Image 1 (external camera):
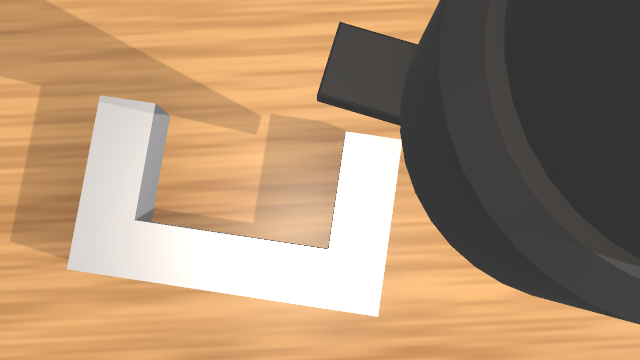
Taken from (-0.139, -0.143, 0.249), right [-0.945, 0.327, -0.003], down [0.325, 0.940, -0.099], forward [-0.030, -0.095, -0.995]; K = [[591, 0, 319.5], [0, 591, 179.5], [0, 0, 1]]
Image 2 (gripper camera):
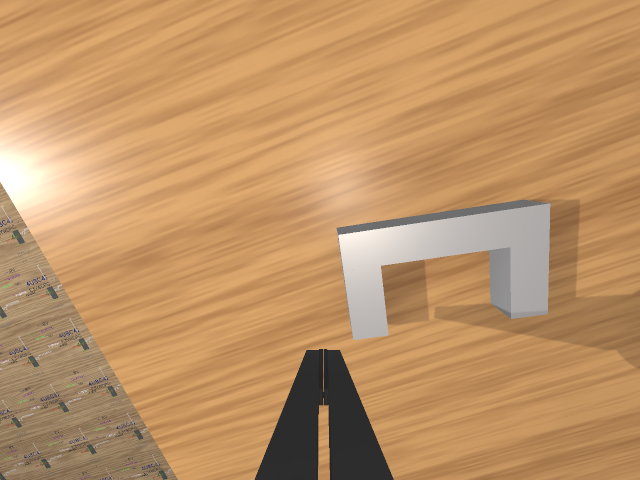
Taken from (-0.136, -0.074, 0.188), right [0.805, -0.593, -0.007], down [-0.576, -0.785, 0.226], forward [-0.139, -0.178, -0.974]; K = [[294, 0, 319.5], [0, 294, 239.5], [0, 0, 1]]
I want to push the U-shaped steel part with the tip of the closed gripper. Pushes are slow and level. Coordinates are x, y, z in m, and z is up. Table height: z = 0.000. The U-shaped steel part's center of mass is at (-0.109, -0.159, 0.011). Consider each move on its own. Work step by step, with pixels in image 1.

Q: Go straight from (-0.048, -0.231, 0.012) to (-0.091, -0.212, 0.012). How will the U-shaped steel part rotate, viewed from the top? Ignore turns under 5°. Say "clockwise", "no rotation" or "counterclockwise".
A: Center of mass: (237, 225)
Path: (41, 107) to (154, 116)
Looking along the push, its line passes 0.042 m left of the center of mass.
Pushing on the left turns it clockwise.
Answer: clockwise

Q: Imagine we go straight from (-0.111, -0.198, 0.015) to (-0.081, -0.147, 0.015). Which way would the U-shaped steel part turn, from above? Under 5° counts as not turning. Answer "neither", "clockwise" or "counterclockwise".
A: Center of mass: (237, 225)
Path: (210, 131) to (179, 277)
Looking along the push, its line passes 0.018 m right of the center of mass.
Pushing on the right turns it counterclockwise.
Answer: counterclockwise

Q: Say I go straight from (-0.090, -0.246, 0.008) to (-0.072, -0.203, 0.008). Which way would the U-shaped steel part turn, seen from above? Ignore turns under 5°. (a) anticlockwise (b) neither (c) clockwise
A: Center of mass: (237, 225)
Path: (131, 43) to (121, 152)
Looking along the push, its line passes 0.050 m right of the center of mass.
Pushing on the right turns it counterclockwise.
Answer: a
